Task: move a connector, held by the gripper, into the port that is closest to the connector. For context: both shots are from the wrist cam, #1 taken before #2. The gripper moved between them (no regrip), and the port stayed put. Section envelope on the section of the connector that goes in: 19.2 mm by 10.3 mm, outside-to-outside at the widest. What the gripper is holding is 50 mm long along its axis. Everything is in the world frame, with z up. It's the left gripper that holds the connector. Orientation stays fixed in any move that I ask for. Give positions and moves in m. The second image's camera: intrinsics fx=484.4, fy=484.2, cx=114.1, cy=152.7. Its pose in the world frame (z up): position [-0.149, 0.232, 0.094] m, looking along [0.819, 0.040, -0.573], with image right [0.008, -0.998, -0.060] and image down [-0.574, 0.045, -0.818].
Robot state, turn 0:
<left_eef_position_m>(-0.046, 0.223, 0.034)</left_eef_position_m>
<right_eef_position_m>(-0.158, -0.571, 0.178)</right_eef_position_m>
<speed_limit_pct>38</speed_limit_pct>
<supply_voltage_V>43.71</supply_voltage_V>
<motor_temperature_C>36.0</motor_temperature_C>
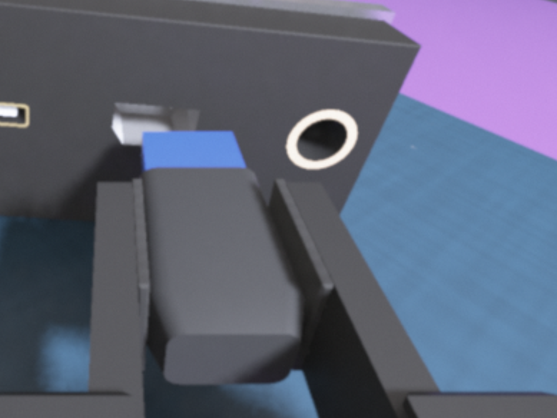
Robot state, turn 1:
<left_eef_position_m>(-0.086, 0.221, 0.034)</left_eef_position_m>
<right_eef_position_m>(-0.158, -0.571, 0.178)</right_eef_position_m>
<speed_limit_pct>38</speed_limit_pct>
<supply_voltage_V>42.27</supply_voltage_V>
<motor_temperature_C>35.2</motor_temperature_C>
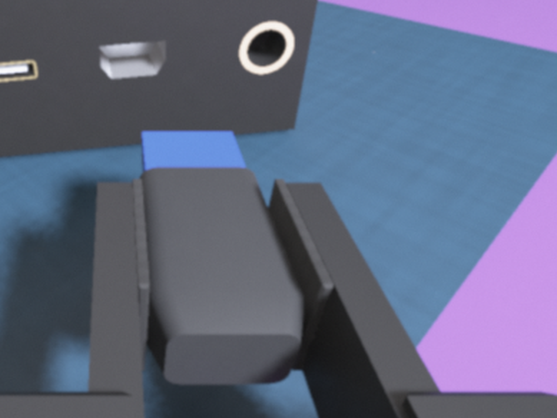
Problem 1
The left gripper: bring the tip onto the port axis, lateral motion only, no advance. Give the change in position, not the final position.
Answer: (-0.001, 0.006, 0.000)

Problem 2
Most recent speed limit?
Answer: 38%
